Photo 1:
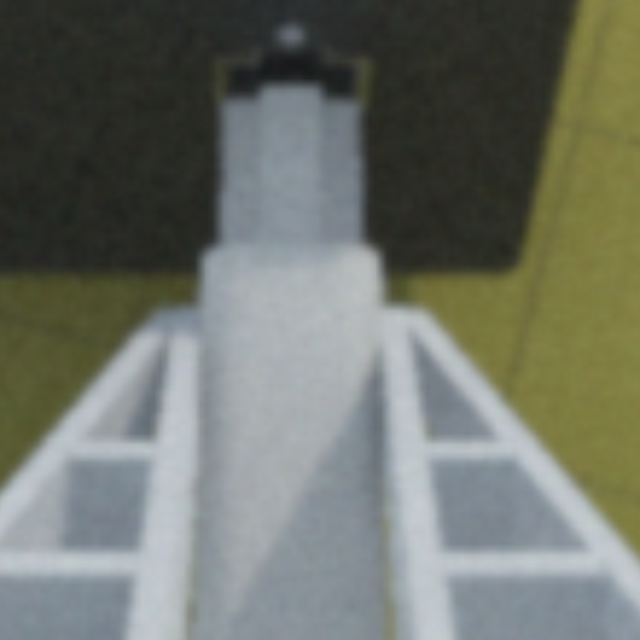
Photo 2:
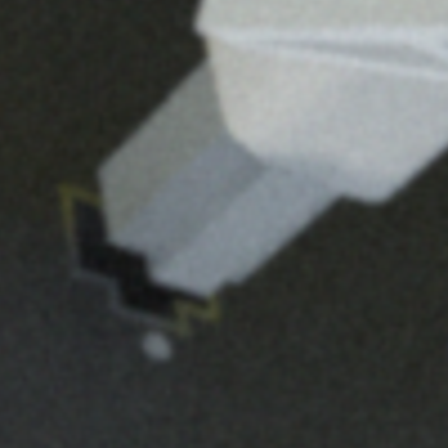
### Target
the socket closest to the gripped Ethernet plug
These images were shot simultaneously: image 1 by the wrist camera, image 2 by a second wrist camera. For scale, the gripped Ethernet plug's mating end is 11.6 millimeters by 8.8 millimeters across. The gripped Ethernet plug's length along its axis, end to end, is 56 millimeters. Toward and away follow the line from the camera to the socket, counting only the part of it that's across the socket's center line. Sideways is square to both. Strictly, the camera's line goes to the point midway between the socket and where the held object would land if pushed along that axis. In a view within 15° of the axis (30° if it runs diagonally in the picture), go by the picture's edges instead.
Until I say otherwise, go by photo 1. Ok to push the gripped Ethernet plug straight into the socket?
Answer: Yes. It's lined up and straight, so slide it straight in.
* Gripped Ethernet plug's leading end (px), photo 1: (291,116)
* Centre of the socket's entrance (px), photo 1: (291,82)
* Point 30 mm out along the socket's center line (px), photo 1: (291,402)
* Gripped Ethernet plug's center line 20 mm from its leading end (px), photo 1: (290,328)
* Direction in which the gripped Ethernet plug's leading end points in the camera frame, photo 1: [0.00, -0.85, 0.53]
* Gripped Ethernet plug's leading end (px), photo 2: (167,228)
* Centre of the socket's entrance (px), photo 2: (139,253)
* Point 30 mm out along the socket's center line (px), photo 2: (402,4)
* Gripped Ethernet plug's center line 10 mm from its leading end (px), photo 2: (248,151)
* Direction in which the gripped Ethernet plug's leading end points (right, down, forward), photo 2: [-0.52, 0.62, 0.59]
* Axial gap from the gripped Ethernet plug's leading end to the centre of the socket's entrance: 3.6 mm
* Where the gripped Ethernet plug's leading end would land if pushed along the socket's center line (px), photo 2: (140,253)
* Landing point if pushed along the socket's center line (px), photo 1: (291,81)
